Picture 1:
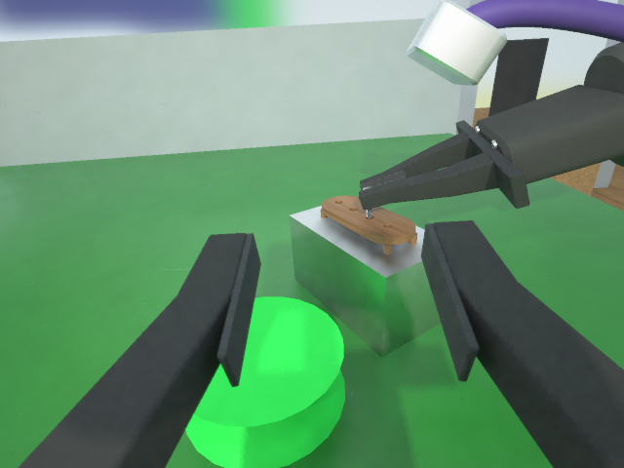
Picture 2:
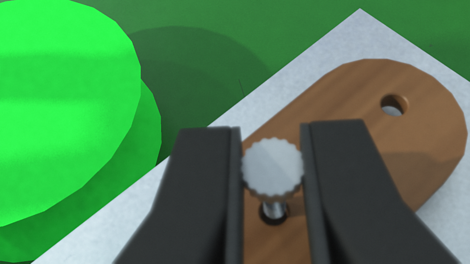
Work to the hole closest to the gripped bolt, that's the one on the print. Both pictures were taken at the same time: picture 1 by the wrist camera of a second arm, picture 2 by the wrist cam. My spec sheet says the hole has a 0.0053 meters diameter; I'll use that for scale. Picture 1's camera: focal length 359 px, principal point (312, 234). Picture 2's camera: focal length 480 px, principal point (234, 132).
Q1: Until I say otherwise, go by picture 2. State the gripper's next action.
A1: It's lined up and straight, so slide it straight in.
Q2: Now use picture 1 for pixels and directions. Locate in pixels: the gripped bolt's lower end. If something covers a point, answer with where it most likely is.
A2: (369, 216)
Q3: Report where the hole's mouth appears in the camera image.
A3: (369, 217)
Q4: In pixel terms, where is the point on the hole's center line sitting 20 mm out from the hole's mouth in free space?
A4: (370, 188)
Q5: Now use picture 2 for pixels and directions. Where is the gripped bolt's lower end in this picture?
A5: (274, 208)
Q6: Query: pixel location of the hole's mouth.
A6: (274, 211)
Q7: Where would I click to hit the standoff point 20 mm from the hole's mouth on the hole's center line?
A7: (274, 163)
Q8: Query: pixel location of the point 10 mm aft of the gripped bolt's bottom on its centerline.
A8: (273, 188)
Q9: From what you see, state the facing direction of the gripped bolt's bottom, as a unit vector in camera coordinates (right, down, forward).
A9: [0.09, 0.48, 0.87]
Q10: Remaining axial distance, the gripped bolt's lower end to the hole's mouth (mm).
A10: 0 mm
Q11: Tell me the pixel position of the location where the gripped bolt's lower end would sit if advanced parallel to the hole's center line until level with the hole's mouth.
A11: (274, 209)
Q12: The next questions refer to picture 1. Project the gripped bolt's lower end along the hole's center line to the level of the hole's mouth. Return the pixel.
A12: (369, 217)
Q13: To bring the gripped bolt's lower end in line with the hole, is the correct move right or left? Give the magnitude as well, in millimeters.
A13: 0 mm
